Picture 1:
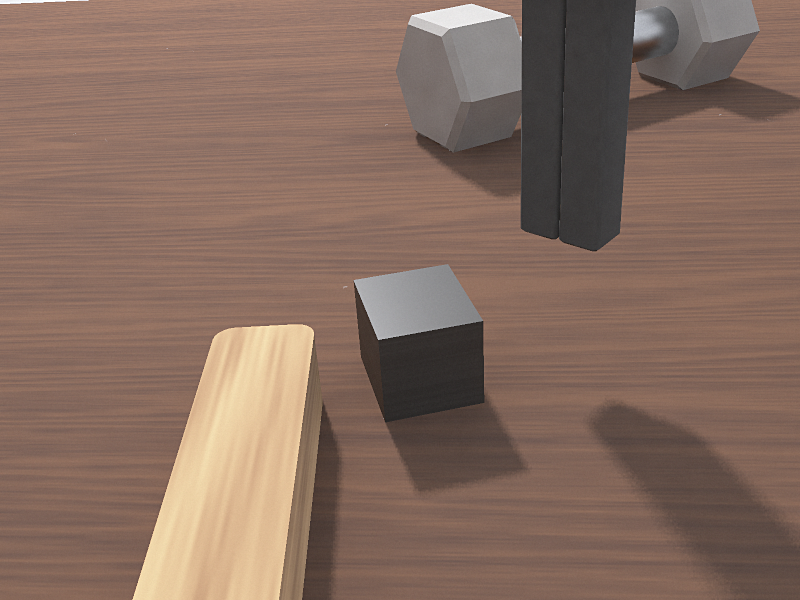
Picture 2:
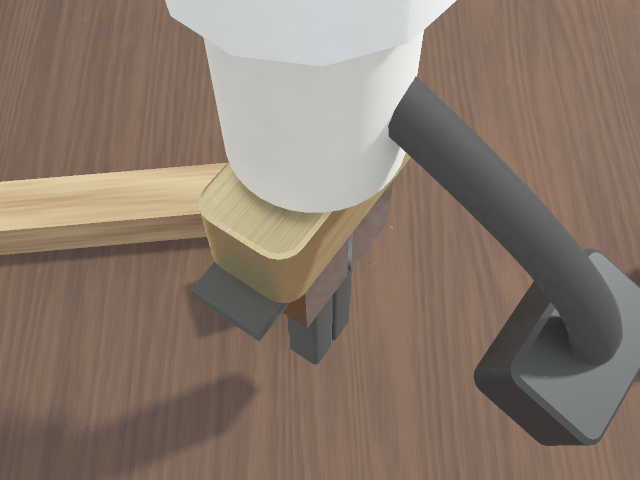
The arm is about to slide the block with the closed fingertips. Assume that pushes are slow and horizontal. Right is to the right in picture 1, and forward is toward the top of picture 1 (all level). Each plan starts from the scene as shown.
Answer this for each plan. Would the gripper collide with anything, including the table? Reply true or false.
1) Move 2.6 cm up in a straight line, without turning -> false
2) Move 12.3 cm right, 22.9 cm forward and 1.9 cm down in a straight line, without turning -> true
